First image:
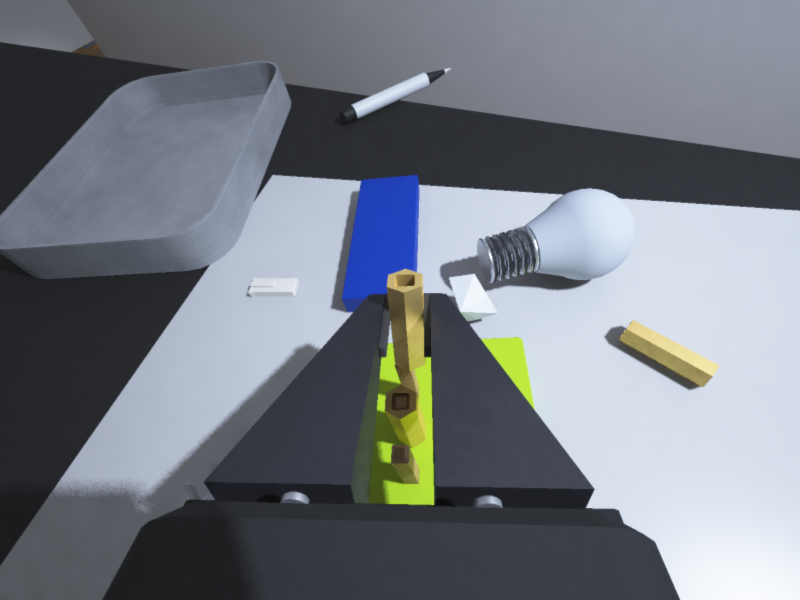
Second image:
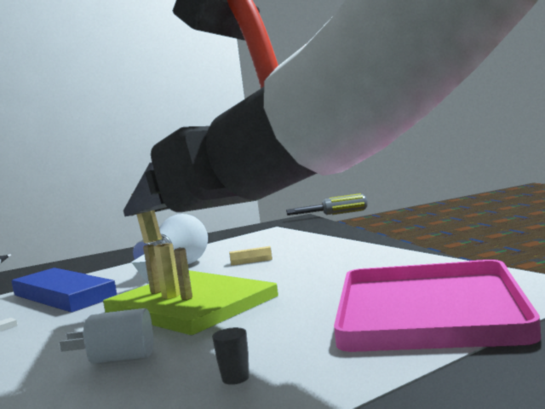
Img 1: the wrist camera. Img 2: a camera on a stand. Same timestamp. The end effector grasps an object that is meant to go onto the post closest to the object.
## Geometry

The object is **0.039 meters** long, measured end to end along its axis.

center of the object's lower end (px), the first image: (410, 359)
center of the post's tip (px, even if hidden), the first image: (402, 358)
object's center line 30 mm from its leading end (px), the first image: (406, 300)
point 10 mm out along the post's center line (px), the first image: (398, 346)
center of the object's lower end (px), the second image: (153, 241)
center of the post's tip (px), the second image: (148, 244)
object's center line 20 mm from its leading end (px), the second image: (146, 215)
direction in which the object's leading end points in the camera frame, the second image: [0.27, 0.96, -0.09]
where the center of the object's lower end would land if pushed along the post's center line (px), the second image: (153, 243)
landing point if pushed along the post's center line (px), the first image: (411, 361)

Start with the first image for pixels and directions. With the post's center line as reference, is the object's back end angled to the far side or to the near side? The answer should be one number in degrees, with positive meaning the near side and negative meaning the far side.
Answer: -14.4

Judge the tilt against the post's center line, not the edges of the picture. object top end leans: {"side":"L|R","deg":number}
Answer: {"side":"R","deg":7.8}

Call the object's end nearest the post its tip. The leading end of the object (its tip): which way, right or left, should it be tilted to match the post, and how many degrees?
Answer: Right, 7.8°

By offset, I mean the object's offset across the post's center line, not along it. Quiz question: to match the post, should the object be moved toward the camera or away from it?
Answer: Away from it

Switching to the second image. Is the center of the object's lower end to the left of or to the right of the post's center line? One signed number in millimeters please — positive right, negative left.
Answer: 4

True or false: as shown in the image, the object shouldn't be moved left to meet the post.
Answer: False

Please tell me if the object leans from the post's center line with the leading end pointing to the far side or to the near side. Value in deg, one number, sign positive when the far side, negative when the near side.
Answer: -15.3

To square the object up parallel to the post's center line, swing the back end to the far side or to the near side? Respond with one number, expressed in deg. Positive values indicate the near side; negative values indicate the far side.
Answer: 15.3
